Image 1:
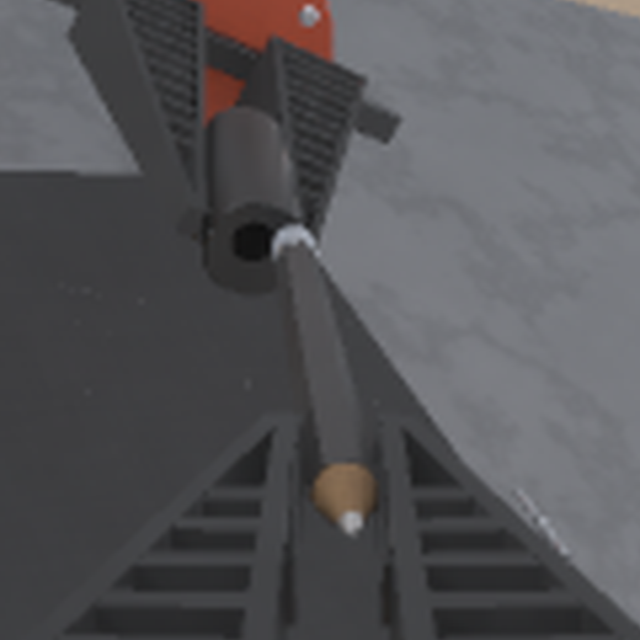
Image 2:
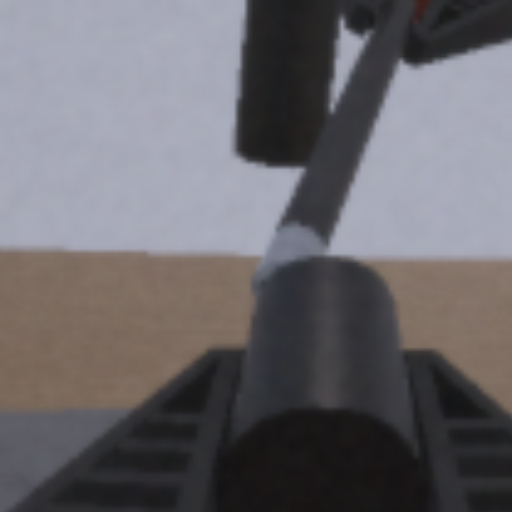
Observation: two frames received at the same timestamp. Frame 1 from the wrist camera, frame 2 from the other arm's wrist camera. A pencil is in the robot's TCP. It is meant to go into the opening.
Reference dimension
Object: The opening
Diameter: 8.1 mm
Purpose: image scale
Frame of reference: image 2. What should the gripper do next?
Swing the pencil's rear end 10° left and 14° to the far side, pivoting on its leading end. Move the pencil 6.7 mm right and 2.5 mm to the far side. Then guide it straight in.
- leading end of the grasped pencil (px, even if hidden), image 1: [293, 244]
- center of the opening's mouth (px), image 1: [253, 242]
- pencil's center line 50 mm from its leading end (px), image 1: [308, 320]
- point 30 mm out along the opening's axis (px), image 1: [267, 333]
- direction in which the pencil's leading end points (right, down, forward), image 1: [-0.14, -0.22, 0.96]
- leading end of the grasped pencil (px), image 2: [278, 294]
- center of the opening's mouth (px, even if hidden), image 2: [332, 320]
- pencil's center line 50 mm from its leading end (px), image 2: [349, 127]
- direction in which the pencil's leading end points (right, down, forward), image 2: [-0.12, 0.42, -0.90]
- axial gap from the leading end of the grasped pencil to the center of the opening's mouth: 0.9 mm
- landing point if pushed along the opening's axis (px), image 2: [278, 296]
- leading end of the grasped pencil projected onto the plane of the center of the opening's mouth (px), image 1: [292, 242]
